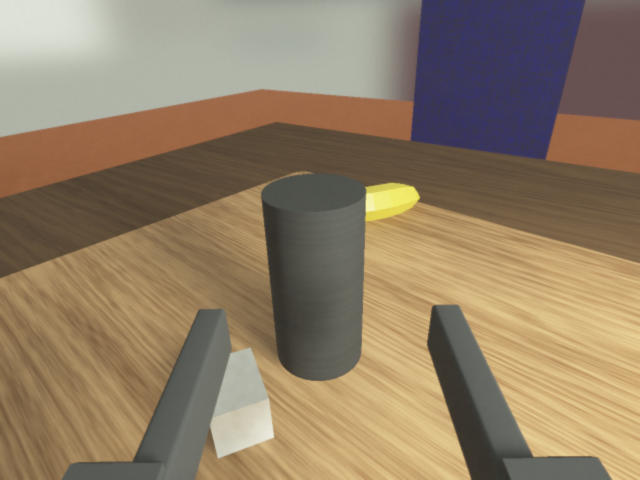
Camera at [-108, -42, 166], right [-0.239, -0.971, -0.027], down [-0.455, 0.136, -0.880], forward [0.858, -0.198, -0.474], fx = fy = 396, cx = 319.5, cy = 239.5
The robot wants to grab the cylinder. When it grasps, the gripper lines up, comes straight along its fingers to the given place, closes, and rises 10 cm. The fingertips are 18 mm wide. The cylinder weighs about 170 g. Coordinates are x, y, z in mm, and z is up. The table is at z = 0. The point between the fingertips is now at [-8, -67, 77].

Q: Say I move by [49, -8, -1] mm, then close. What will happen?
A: It slips out as the fingers close.
